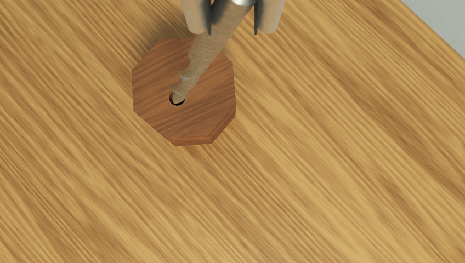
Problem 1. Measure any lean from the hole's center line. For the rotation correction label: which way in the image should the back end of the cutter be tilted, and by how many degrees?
Left, 16°
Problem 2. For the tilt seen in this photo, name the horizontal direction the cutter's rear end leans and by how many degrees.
Right, 16°
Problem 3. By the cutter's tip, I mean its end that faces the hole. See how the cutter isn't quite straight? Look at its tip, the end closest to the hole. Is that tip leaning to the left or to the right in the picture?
Left
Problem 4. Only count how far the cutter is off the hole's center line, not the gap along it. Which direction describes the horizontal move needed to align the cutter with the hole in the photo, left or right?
Left
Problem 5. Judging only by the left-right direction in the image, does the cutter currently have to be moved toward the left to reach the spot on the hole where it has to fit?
Yes
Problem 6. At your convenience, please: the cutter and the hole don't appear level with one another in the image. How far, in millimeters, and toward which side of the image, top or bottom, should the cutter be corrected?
Toward the top, 6.7 mm
